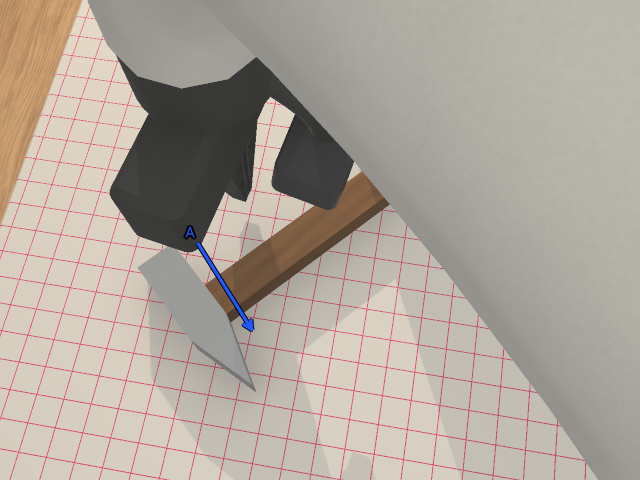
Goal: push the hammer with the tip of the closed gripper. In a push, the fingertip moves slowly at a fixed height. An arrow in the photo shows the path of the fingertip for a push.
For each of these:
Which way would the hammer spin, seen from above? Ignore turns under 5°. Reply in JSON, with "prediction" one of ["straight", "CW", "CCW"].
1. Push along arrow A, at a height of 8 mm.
{"prediction": "CW"}
